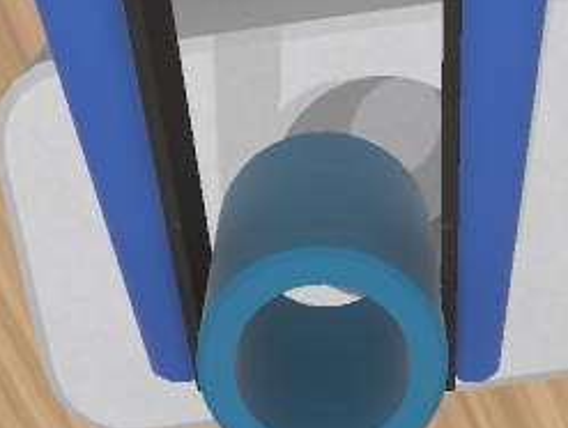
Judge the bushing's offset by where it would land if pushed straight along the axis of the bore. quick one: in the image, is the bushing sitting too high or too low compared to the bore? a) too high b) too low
a

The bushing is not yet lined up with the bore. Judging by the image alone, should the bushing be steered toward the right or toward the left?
Toward the right

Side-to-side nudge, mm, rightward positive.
5.3 mm

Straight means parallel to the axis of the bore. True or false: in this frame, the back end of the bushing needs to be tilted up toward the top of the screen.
True
